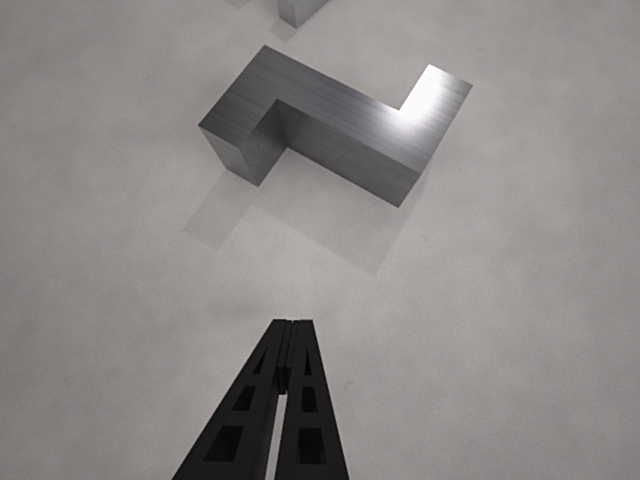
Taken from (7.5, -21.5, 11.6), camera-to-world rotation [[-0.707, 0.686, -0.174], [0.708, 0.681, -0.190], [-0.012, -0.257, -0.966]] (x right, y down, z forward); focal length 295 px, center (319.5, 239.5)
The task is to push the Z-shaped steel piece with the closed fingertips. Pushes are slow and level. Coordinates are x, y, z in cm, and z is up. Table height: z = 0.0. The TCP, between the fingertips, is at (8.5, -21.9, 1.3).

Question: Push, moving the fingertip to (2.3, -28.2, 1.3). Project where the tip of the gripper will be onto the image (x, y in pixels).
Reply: (297, 106)

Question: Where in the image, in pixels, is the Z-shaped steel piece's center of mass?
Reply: (335, 131)

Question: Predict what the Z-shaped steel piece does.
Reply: It slides, and turns clockwise by about 20° (seen from above).
